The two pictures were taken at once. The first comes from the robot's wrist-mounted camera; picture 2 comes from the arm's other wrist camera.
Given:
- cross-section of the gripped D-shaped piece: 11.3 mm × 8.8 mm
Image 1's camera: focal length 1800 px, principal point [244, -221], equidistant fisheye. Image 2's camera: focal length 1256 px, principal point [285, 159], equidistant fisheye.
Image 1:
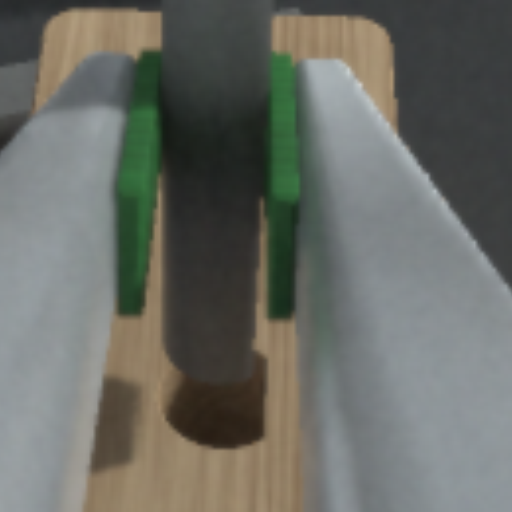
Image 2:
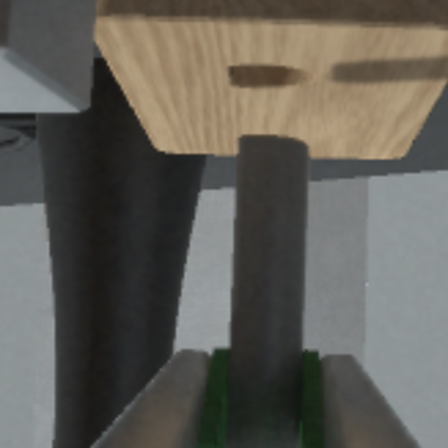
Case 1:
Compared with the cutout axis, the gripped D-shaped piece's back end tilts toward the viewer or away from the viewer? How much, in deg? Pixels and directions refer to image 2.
0°

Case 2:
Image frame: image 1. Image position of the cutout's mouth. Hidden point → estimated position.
[223, 395]

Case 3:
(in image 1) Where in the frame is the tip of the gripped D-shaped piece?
[220, 341]

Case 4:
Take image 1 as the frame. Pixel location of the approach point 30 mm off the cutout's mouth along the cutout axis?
[228, 194]

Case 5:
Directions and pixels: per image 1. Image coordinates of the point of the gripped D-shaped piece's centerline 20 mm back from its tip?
[224, 203]

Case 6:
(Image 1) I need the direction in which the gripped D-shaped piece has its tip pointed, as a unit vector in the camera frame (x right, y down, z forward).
[-0.03, 0.83, 0.56]

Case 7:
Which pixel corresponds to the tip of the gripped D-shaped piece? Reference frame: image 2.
[264, 142]

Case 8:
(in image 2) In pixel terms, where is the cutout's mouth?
[263, 77]

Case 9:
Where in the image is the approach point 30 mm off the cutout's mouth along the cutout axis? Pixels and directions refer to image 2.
[255, 317]

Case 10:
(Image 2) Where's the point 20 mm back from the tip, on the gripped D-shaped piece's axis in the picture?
[258, 302]

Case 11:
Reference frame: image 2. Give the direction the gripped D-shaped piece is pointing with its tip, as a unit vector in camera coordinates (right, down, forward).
[0.04, -0.99, 0.17]

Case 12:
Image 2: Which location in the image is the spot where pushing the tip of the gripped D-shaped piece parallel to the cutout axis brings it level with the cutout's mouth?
[266, 78]

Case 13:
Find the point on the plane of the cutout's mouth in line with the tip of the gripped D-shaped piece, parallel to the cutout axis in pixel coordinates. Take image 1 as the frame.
[219, 390]

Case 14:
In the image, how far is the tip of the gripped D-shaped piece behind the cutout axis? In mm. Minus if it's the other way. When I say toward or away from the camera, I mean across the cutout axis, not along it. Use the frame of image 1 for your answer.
0.6
